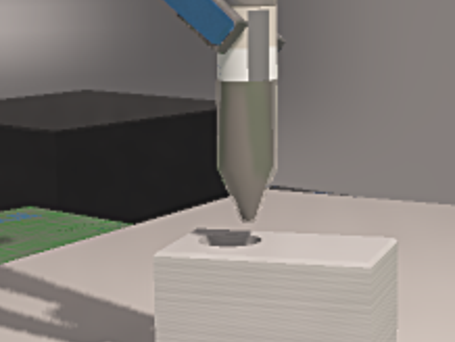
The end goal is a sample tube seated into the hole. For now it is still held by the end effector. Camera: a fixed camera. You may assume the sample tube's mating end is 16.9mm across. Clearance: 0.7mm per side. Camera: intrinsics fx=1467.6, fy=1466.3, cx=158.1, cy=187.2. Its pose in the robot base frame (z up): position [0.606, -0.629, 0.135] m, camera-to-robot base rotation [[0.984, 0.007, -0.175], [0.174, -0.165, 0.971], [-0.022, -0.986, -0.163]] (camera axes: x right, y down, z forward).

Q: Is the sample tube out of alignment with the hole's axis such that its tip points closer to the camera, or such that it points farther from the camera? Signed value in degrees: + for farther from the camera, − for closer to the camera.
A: 0
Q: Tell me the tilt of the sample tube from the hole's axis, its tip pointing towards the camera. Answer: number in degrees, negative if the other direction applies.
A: 0
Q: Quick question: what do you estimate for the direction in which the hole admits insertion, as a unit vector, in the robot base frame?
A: [0.00, 0.00, -1.00]
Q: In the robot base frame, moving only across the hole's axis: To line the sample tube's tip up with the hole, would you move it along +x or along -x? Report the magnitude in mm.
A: 5.2 mm -x
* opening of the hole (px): (229, 240)
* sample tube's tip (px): (248, 220)
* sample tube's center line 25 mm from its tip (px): (247, 132)
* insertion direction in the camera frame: [0.02, 0.99, 0.16]
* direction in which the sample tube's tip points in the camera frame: [0.02, 0.99, 0.16]
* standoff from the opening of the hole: 5.5 mm
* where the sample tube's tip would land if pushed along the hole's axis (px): (248, 239)
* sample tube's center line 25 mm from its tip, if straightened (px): (247, 132)
